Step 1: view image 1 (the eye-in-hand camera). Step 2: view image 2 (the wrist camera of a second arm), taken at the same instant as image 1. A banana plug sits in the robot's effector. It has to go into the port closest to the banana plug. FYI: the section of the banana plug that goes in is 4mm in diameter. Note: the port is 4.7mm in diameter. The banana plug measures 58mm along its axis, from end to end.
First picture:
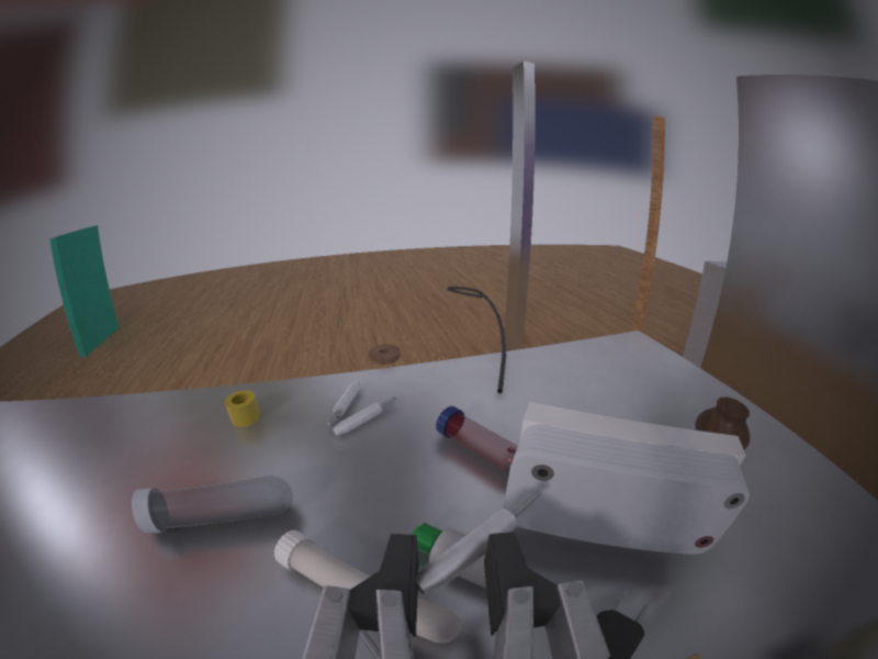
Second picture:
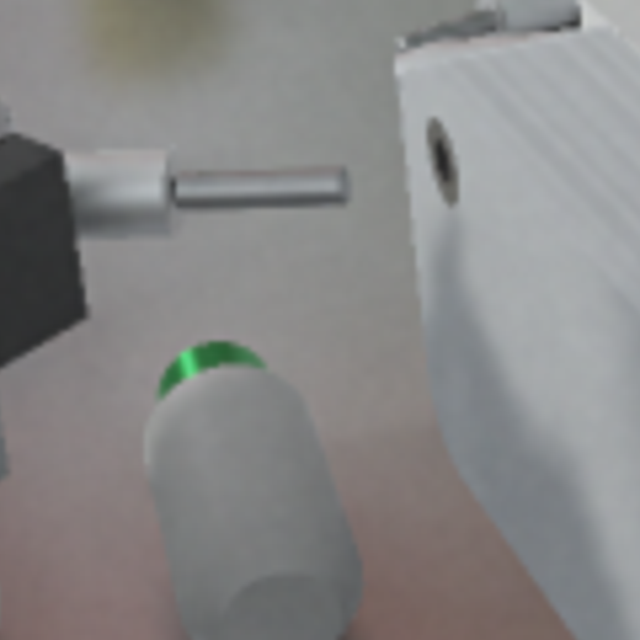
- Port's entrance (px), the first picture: (542, 472)
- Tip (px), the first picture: (537, 491)
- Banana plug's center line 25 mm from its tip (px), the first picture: (494, 529)
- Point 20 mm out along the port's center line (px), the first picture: (532, 509)
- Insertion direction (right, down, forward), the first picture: [0.39, -0.37, 0.84]
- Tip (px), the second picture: (348, 186)
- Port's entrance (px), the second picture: (443, 161)
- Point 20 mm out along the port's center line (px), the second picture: (255, 205)
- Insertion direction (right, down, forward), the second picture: [0.93, -0.22, 0.31]
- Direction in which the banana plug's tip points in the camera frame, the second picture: [1.00, -0.04, -0.09]
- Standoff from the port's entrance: 10.2 mm
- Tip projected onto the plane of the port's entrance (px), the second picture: (443, 164)
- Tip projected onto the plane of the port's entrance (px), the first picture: (542, 473)
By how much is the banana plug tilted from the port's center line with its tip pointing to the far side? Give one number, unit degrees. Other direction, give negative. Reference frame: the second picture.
-24
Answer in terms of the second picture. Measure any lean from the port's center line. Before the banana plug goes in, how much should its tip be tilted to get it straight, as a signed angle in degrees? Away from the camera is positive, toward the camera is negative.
+24°
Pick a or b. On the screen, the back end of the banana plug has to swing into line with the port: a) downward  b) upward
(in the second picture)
a
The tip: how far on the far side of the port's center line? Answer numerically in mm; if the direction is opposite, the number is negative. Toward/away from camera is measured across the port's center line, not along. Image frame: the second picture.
0.1
